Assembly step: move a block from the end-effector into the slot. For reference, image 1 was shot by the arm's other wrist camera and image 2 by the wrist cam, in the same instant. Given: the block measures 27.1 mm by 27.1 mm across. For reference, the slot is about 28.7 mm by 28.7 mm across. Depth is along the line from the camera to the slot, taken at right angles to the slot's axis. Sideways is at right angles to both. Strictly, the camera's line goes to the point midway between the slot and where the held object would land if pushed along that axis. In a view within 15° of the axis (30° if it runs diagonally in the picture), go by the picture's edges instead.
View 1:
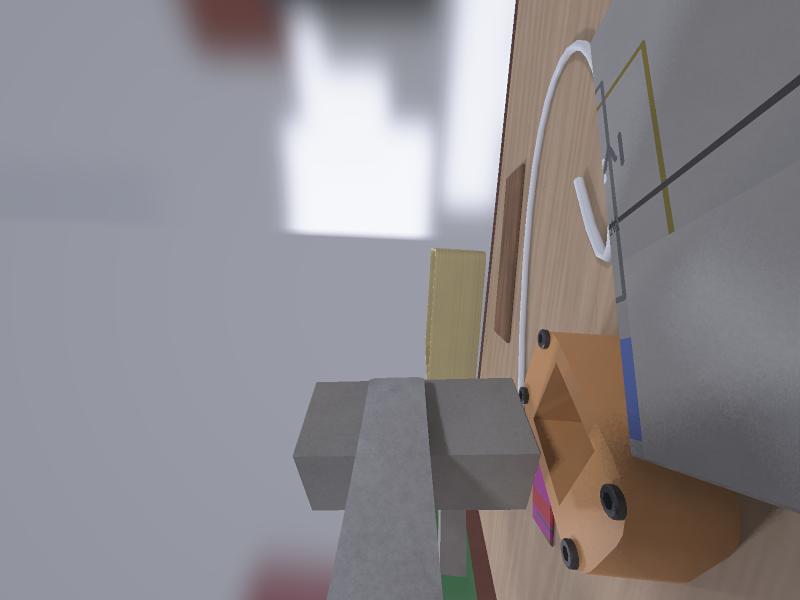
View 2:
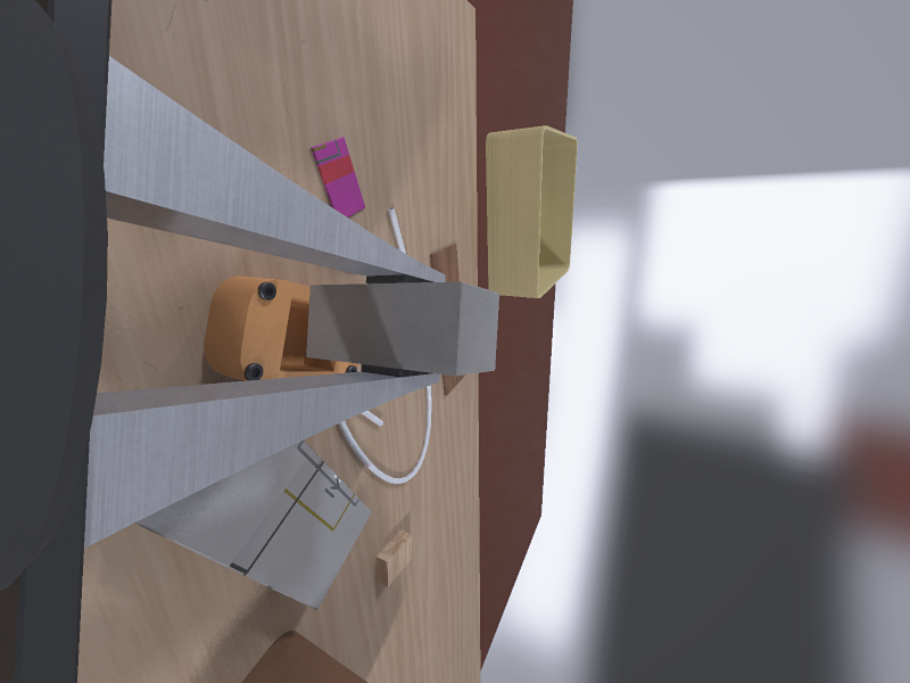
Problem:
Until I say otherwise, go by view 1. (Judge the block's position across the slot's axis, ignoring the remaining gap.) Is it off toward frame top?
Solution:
No
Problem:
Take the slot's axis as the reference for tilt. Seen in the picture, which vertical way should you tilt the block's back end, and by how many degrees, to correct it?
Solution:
Up, 5°
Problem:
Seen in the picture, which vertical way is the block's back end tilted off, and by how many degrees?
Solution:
Down, 5°
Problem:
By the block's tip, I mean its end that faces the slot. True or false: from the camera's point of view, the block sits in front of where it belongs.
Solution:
False
